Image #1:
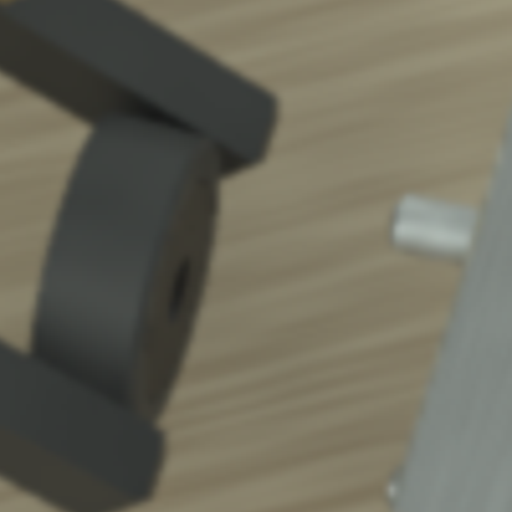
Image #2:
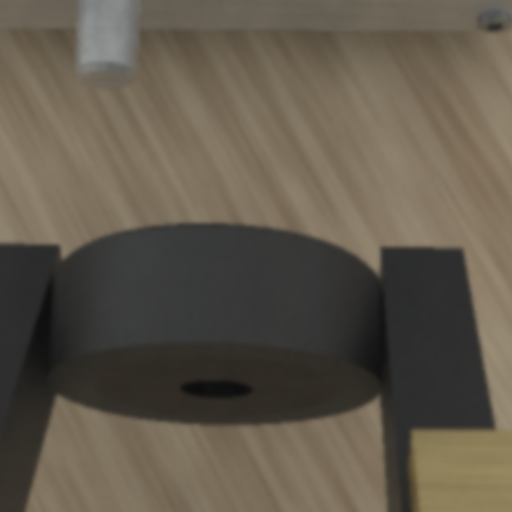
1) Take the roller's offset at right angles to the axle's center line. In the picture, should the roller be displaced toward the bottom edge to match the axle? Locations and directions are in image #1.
No
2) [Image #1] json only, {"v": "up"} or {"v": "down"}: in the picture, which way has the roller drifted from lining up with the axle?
{"v": "down"}
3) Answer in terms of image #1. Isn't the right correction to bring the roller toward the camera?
No
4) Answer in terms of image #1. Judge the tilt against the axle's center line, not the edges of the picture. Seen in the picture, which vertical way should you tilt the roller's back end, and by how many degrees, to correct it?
Down, 3°
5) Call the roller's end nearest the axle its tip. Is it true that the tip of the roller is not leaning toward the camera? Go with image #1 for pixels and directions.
Yes
